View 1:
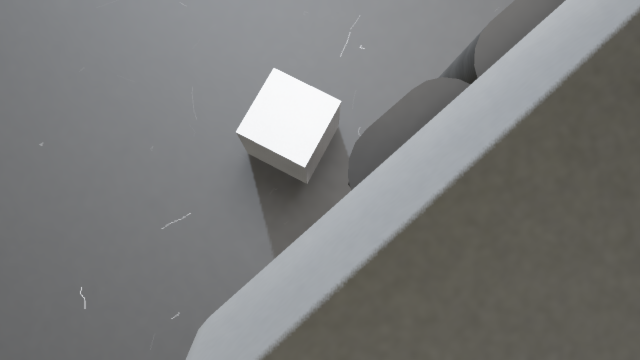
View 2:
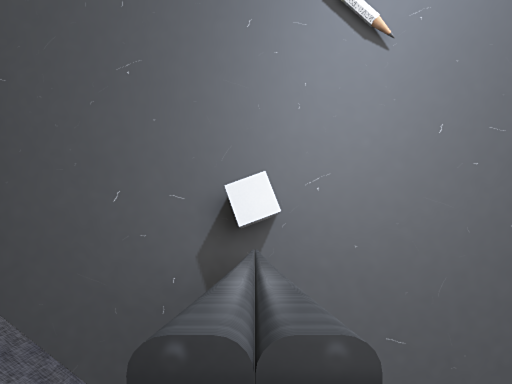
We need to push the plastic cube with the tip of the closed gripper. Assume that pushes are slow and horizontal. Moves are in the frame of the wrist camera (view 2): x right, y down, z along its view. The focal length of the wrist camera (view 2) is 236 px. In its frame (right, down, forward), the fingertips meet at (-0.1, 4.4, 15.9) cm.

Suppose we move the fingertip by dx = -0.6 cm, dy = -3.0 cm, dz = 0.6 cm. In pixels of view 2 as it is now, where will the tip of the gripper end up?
(246, 212)

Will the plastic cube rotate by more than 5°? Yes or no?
Yes
